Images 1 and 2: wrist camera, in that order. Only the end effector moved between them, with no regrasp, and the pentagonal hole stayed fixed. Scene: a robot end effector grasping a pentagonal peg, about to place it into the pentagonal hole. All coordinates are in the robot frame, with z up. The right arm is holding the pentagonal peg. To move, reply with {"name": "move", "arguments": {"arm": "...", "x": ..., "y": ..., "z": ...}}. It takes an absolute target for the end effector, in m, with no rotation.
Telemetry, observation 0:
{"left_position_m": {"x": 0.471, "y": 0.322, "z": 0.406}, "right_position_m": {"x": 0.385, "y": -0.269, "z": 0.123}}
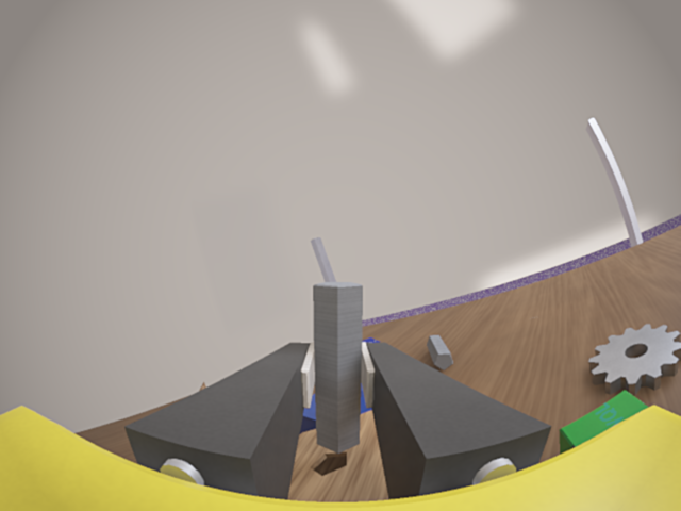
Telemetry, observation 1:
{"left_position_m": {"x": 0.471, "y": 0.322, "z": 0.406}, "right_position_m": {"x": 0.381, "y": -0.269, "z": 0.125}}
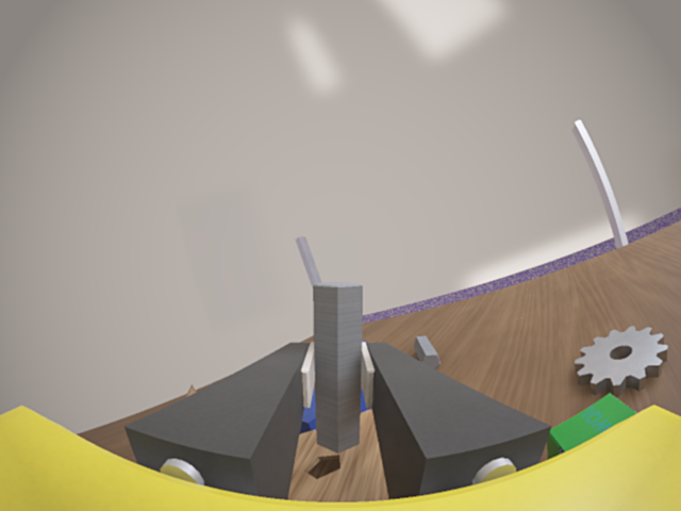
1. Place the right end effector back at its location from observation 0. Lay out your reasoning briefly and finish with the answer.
Now at {"x": 0.381, "y": -0.269, "z": 0.125}
Move by {"x": 0.004, "y": 0.000, "z": -0.002}
x: 0.381 + 0.004 = 0.385
y: -0.269 + 0.000 = -0.269
z: 0.125 - 0.002 = 0.123
So: {"name": "move", "arguments": {"arm": "right", "x": 0.385, "y": -0.269, "z": 0.123}}
